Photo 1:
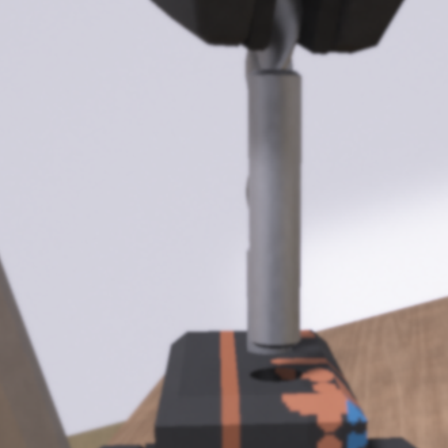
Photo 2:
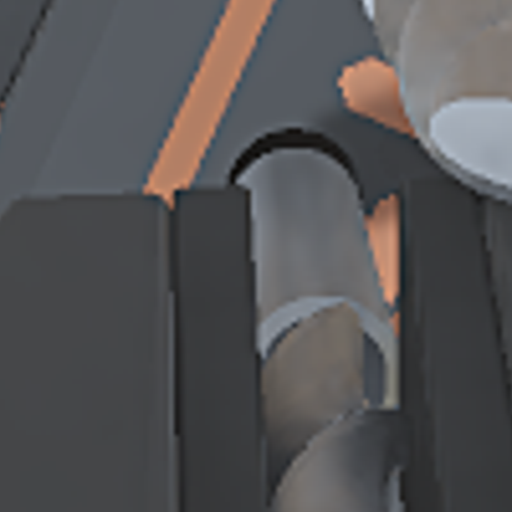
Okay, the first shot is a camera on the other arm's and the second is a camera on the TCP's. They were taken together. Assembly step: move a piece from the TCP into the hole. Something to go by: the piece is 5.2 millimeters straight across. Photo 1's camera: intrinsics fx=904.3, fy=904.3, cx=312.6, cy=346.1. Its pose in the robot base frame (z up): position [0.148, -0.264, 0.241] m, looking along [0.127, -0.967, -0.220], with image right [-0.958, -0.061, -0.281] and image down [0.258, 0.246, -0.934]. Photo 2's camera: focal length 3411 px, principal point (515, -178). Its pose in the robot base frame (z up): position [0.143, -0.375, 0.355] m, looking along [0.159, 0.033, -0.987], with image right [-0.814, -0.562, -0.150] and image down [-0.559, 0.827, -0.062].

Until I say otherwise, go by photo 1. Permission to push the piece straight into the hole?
Yes. It's lined up and straight, so push it straight in.
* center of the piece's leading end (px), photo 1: (275, 343)
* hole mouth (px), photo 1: (276, 374)
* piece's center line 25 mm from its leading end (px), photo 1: (274, 89)
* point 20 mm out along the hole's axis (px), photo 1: (276, 177)
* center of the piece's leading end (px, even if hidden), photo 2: (294, 209)
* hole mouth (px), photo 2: (293, 195)
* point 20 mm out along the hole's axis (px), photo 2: (313, 309)
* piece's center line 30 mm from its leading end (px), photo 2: (327, 406)
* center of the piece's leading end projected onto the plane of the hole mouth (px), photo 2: (291, 193)
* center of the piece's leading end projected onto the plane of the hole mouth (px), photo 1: (275, 374)
